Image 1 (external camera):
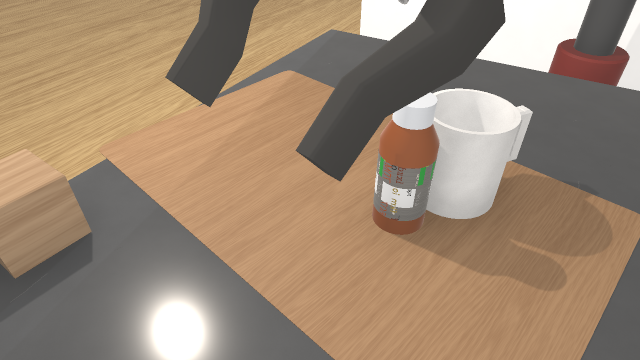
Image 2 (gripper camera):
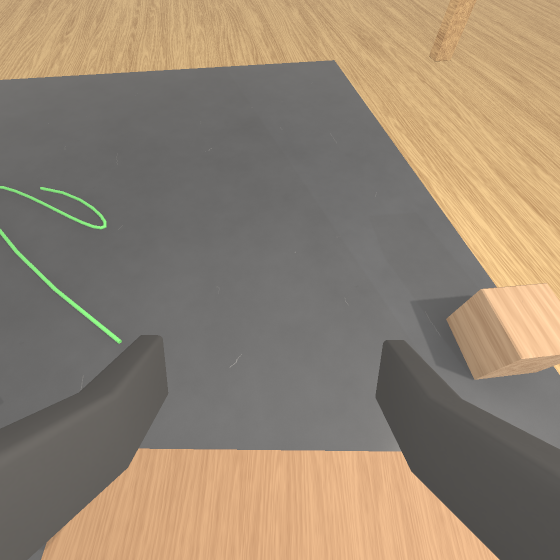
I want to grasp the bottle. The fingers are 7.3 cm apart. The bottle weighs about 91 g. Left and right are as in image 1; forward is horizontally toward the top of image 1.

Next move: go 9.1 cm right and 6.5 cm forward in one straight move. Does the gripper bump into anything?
No
